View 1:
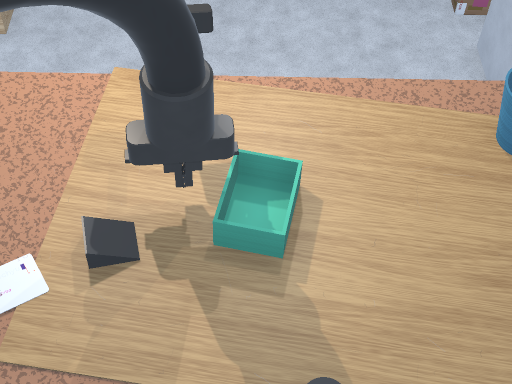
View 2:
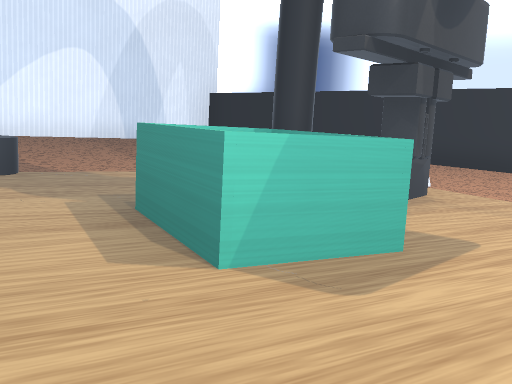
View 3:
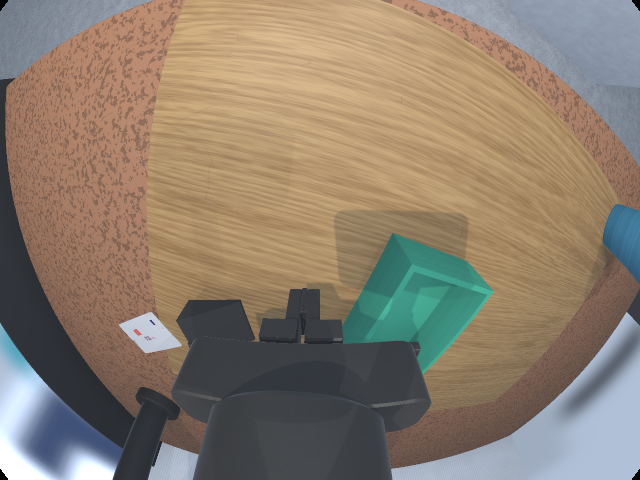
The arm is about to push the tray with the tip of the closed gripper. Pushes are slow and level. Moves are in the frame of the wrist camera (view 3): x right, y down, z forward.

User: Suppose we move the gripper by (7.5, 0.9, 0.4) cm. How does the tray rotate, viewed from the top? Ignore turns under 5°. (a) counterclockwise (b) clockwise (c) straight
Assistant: b

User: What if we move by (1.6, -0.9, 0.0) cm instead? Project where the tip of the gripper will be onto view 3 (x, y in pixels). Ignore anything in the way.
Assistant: (331, 285)
